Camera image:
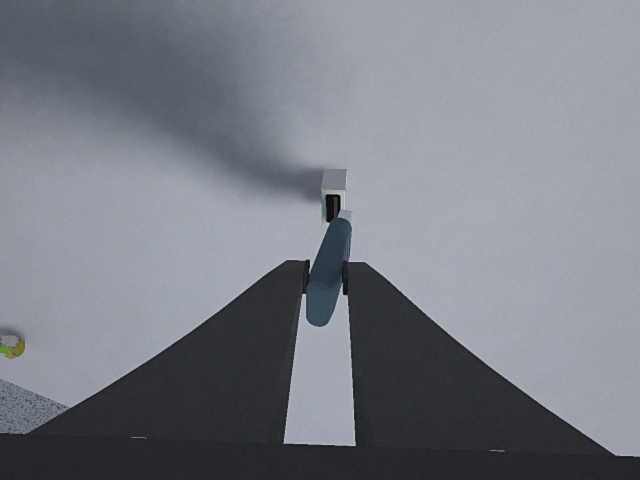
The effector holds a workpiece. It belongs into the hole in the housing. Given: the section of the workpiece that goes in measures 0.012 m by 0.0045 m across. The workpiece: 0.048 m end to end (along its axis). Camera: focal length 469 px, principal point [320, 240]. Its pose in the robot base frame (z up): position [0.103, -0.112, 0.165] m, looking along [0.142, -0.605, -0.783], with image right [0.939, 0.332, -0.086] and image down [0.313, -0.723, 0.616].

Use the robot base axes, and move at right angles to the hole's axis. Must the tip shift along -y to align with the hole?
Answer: Yes
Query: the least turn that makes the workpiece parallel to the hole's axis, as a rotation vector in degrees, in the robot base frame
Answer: [5, 9, 0]
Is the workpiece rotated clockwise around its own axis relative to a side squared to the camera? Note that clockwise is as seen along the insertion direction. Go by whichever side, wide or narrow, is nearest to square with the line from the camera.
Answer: No
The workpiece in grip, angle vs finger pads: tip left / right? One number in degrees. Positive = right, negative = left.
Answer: 10
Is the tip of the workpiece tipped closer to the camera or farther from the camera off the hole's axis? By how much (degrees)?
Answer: Farther, 7°
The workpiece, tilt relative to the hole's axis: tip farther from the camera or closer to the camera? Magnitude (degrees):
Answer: Farther, 7°
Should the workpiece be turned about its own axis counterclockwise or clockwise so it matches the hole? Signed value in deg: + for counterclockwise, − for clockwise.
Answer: 2
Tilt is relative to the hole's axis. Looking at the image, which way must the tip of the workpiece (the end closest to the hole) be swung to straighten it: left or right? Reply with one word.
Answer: left
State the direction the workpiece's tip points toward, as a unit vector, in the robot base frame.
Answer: [0.16, -0.08, -0.98]
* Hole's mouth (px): [333, 208]
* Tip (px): [345, 224]
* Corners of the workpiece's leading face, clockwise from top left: [340, 209], [352, 210], [350, 239], [338, 237]
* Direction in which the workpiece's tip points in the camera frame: [0.21, -0.50, 0.84]
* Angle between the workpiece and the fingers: 17°
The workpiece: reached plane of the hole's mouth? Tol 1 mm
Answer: No
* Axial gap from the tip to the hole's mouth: 9.6 mm
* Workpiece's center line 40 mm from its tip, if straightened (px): [339, 303]
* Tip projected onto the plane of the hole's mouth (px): [346, 209]
